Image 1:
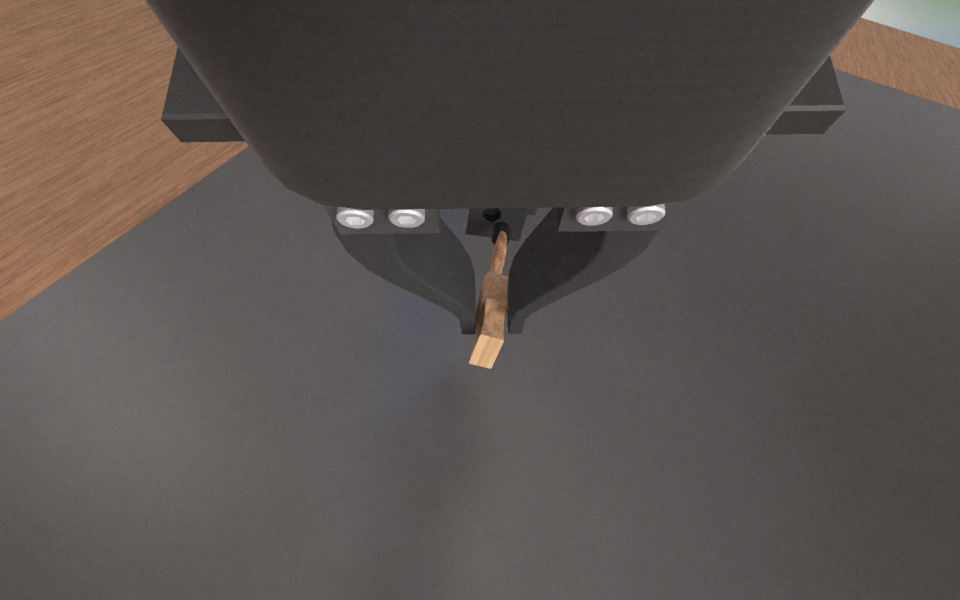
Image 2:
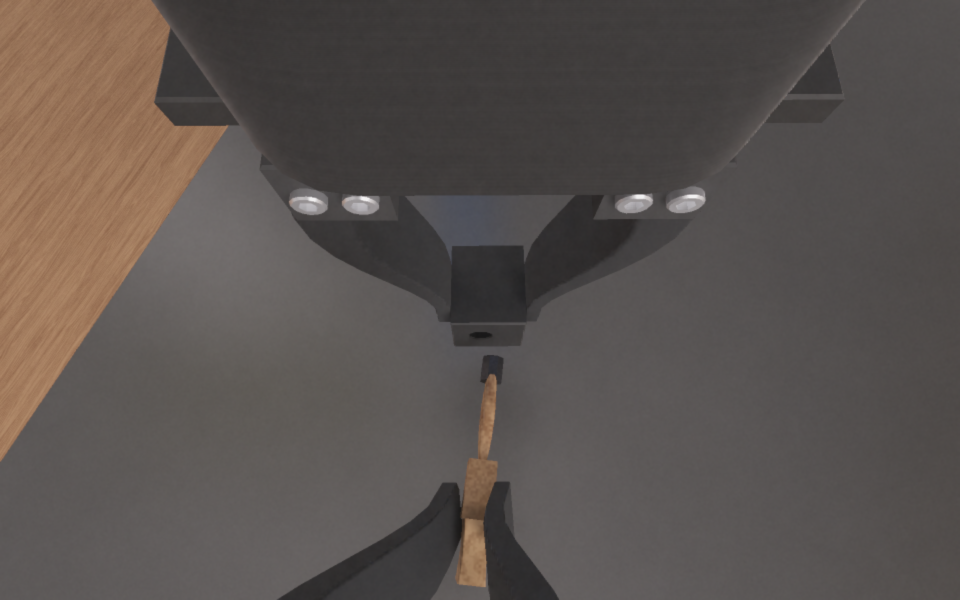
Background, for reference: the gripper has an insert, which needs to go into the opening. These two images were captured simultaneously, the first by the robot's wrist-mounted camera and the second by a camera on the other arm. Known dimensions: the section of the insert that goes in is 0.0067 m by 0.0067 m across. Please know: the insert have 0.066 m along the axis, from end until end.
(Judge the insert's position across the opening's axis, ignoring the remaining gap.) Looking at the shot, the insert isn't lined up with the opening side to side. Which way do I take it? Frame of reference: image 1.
Left
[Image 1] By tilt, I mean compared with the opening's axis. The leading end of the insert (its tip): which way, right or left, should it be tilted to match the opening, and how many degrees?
Left, 6°
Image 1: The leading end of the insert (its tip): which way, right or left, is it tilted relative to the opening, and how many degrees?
Right, 6°
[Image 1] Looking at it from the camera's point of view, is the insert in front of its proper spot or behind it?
behind
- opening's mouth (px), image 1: (491, 215)
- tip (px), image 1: (502, 228)
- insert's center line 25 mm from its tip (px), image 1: (496, 268)
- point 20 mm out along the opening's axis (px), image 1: (492, 246)
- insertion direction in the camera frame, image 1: [0.00, -0.72, 0.69]
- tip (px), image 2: (493, 358)
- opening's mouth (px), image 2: (480, 335)
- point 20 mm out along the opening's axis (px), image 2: (480, 394)
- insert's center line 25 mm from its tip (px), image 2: (485, 434)
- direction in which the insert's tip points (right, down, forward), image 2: [0.11, -0.91, 0.39]
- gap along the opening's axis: 8 mm
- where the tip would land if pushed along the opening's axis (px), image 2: (492, 335)
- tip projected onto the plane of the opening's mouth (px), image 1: (501, 216)
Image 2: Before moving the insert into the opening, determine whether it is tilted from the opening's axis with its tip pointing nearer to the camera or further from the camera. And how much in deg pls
1° further
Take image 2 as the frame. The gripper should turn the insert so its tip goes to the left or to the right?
So the tip goes to the left.
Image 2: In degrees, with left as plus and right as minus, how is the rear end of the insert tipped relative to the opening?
+7°
